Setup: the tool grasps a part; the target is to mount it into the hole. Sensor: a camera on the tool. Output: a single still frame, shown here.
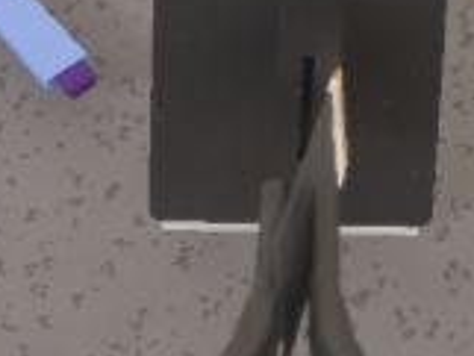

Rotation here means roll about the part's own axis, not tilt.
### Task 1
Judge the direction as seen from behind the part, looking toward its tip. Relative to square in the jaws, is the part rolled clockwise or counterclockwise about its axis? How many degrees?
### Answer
6 degrees counterclockwise
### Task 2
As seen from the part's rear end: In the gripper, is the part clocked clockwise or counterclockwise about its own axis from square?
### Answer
counterclockwise
